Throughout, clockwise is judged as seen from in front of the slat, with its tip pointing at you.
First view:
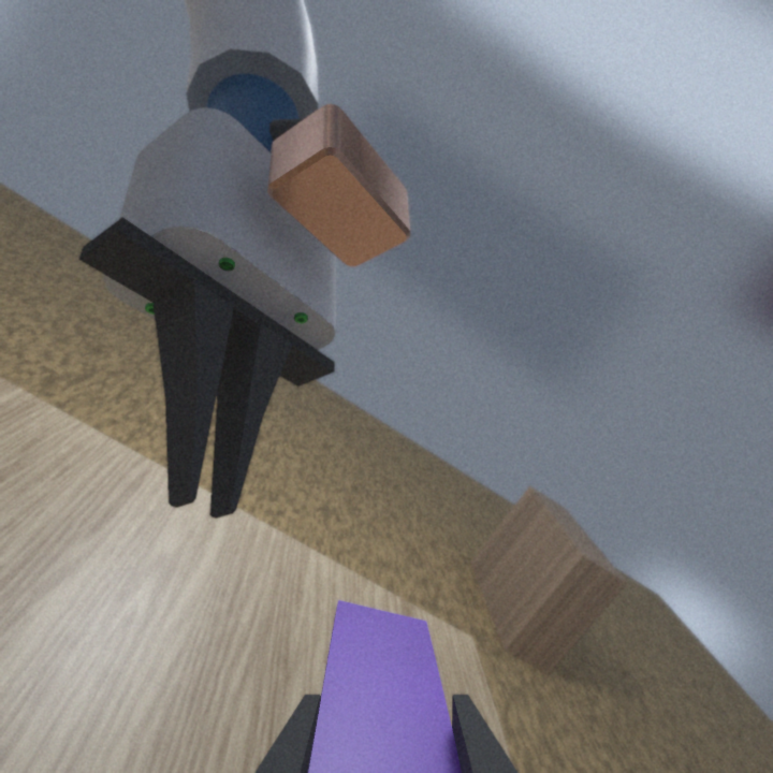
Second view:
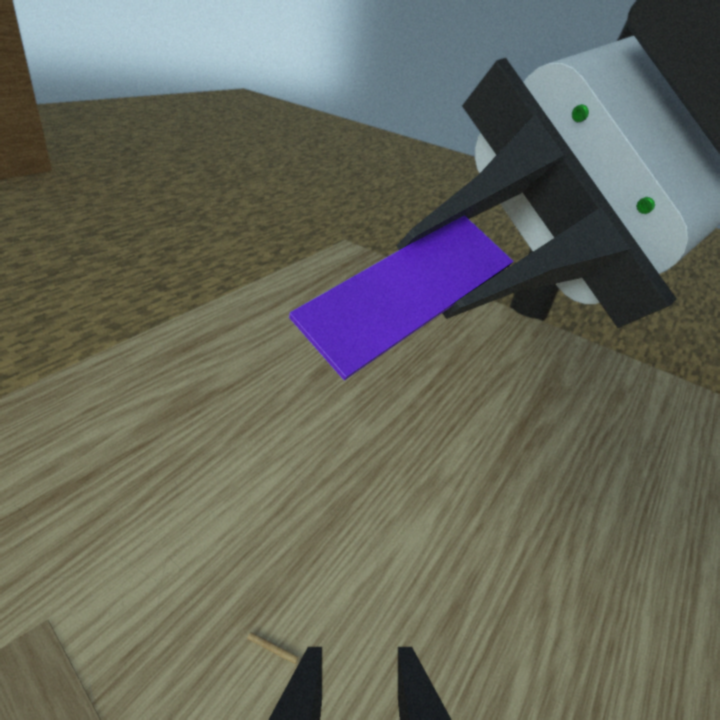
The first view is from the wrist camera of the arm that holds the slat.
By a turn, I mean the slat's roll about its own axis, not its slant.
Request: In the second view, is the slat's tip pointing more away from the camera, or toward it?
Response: toward

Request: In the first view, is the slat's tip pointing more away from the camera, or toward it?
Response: away

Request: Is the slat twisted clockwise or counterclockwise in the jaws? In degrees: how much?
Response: counterclockwise, 14°
